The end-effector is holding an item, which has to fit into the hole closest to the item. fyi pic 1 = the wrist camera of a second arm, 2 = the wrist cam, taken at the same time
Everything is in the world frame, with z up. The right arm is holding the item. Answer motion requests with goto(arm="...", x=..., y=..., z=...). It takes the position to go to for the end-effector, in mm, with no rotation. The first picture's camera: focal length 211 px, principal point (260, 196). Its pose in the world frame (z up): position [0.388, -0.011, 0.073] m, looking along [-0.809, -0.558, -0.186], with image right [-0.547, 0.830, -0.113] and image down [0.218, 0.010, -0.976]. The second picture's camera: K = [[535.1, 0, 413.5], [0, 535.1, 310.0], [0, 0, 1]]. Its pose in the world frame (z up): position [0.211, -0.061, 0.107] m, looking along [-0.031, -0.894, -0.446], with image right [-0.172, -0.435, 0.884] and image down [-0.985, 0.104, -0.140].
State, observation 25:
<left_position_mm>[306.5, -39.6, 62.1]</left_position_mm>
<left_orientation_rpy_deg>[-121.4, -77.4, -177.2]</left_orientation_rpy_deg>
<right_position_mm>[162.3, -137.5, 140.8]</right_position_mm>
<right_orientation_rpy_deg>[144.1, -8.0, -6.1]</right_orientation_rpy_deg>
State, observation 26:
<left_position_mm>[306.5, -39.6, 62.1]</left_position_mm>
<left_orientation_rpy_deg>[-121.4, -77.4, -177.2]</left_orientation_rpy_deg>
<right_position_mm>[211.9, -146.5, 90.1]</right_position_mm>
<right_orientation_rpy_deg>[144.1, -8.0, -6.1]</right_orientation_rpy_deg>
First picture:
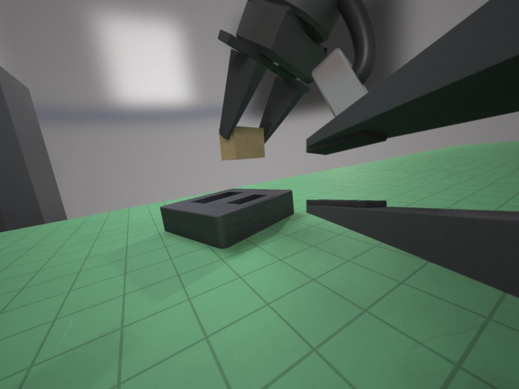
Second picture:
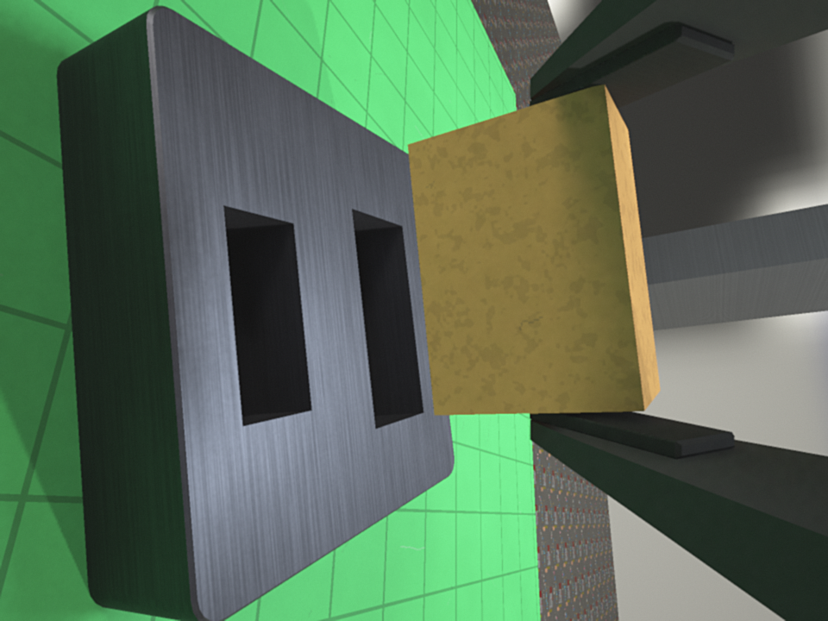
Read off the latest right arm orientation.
[144.1, -8.0, -6.1]
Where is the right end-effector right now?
[211.9, -146.5, 90.1]
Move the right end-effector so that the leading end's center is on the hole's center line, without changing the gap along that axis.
goto(arm="right", x=211.6, y=-148.8, z=90.1)
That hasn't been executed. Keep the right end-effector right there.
goto(arm="right", x=211.9, y=-146.5, z=90.1)
